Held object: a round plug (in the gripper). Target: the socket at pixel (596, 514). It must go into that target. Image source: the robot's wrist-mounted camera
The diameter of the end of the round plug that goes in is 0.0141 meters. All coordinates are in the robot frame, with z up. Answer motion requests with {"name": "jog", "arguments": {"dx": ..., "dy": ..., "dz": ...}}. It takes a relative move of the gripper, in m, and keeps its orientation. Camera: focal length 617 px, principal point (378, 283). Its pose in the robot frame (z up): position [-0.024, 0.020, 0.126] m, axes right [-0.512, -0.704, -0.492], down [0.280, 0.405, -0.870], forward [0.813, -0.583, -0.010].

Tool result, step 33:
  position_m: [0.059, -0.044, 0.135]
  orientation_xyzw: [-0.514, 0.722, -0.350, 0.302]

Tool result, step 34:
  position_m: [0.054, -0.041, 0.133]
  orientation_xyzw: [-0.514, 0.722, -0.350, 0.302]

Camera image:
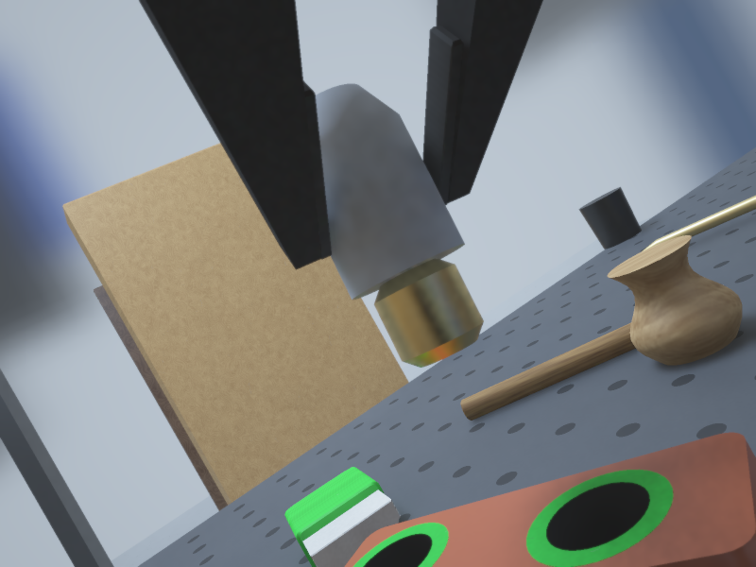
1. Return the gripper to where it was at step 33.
{"name": "jog", "arguments": {"dx": 0.005, "dy": -0.003, "dz": 0.002}}

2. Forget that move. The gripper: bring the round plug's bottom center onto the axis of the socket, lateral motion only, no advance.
{"name": "jog", "arguments": {"dx": -0.016, "dy": 0.004, "dz": 0.000}}
